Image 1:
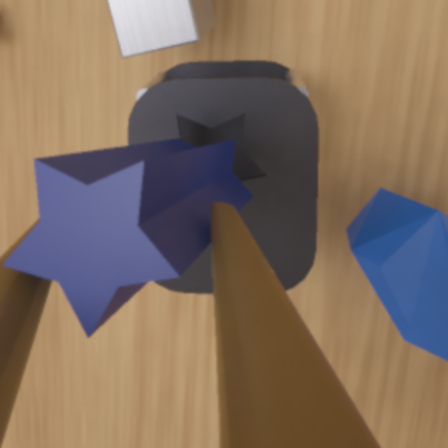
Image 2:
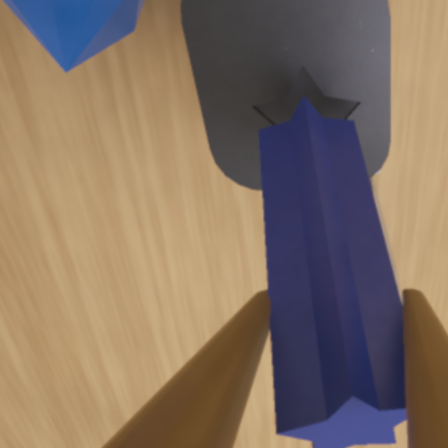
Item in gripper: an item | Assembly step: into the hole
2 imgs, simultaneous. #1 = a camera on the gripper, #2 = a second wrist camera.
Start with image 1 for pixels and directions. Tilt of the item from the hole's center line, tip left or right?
right
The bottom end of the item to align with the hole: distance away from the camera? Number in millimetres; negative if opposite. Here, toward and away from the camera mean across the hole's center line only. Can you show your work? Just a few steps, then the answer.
Image 1: tip at (206, 179), hole at (211, 158)
Image 2: tip at (308, 137), hole at (308, 120)
Let g be the gap along the axis, d the offset away from image 1's camera, and s the offset to the right in image 1
s ≈ -0.2 mm
In image 1 it looks 5.8 mm out along the axis: 0.3 g + 0.95 d = 5.8
In image 2 it looks 4.5 mm out along the axis: 0.4 g - 0.91 d - 0.08 s = 4.5
Solving: g = 14.6 mm, d = 1.5 mm
Answer: -1.5
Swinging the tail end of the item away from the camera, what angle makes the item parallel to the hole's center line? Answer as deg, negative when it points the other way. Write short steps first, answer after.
Tip at (206, 179)
50 mm back along its center line: (155, 205)
If it were straight, that would be at (185, 261)
The difference has a component of 44.0 px closer to the camera
At about 4.72 px/mm, that's 44.0 / 4.72 = 9.3 mm
Its tail end leans asin(9.3 / 50) = 11° that way, so its tip points farther from the camera
Answer: +11
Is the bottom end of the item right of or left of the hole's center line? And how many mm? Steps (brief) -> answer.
Tip at (206, 179), hole at (211, 158)
Gap along the axis ≈ 14.7 mm
Pushed straight in, it lands at (210, 163)
Its miss has a component of 0.8 px left
Scale that way ≈ 3.34 px/mm
Offset = 0.8 / 3.34 = 0.2 mm
Answer: left, 0.2 mm
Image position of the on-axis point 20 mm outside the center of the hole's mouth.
(206, 180)
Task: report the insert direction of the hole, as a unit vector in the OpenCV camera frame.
[0.11, -0.26, 0.96]
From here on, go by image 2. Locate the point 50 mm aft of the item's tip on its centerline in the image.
(330, 278)
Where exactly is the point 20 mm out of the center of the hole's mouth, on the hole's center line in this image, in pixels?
(305, 150)
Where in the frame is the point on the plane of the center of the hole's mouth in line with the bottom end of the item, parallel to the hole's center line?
(309, 116)
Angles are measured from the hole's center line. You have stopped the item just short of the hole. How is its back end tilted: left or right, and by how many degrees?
Right, 9°
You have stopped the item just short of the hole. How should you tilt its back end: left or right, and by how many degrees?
Left, 9°
